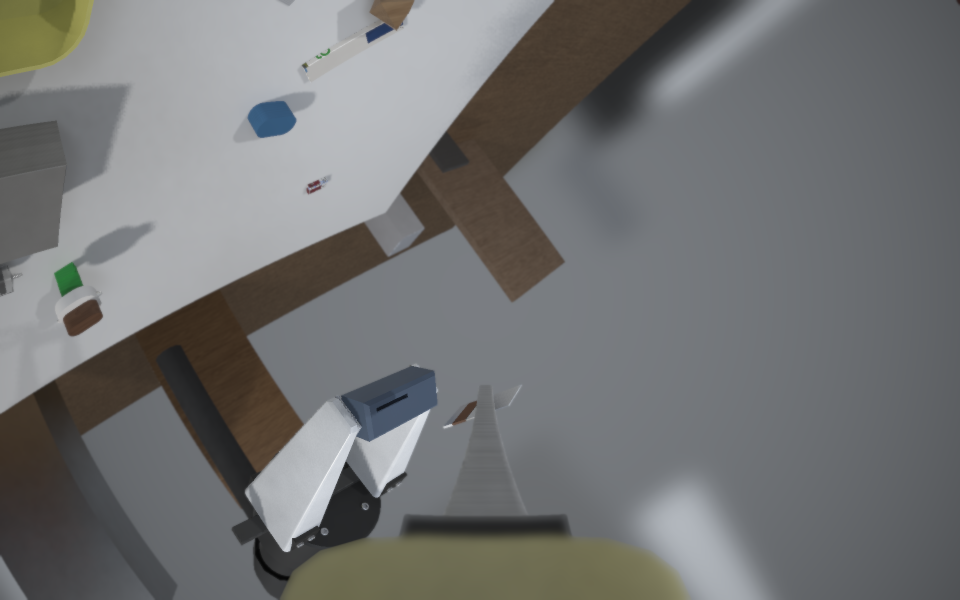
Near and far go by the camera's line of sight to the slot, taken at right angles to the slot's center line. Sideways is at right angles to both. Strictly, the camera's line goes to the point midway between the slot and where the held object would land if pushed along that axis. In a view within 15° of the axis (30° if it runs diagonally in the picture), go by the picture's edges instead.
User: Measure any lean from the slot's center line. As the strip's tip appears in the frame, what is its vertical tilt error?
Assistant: Tip tilted down
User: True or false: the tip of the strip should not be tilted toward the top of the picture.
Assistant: False
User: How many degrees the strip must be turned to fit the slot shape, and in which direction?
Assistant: 5° clockwise
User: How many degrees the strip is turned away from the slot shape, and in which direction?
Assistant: 5° counterclockwise
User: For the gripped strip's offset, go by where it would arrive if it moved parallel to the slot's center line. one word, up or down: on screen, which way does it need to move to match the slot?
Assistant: down
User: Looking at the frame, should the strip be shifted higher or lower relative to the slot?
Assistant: Lower
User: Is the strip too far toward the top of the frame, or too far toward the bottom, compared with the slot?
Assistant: Too far toward the top
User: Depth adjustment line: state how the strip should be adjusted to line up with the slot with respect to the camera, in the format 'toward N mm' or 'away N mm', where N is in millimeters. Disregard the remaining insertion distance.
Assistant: toward 1.8 mm
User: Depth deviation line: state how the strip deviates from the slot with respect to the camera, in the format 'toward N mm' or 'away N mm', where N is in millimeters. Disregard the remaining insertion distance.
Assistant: away 1.8 mm
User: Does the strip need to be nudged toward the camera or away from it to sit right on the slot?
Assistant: Toward it
